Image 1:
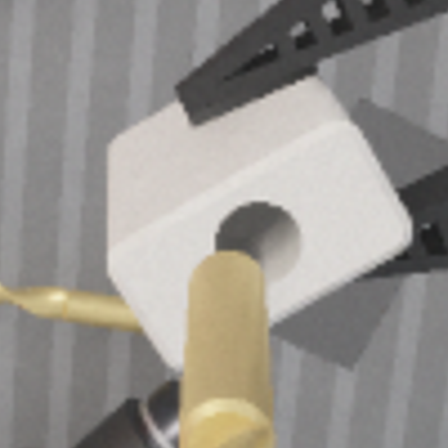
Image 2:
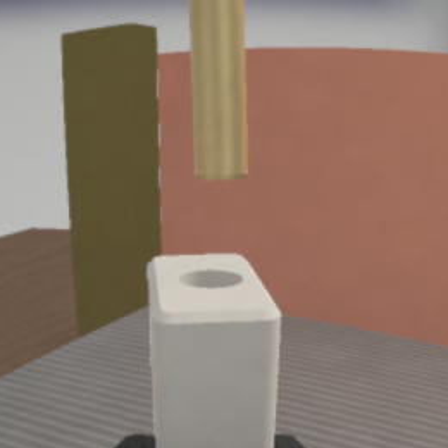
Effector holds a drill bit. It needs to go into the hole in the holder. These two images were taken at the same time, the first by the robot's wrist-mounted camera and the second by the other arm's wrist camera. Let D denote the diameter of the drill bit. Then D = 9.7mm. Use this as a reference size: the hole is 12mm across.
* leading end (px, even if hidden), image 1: (227, 284)
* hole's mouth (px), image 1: (258, 244)
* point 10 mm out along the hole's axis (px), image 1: (264, 264)
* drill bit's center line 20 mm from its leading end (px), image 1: (227, 344)
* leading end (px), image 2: (221, 179)
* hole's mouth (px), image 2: (210, 278)
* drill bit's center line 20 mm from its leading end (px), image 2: (218, 73)
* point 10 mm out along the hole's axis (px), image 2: (211, 226)
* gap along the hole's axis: 18 mm
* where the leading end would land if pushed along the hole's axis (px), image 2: (220, 271)
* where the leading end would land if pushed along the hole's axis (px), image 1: (219, 247)
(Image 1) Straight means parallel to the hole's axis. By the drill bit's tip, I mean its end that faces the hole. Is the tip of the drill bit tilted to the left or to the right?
The tip is tilted to the right.
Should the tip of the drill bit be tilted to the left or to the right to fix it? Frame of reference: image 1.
The tip should be tilted to the left.
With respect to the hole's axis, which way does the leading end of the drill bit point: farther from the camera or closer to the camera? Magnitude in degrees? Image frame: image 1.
2° closer
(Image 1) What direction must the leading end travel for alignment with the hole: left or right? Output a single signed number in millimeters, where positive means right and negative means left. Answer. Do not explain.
5
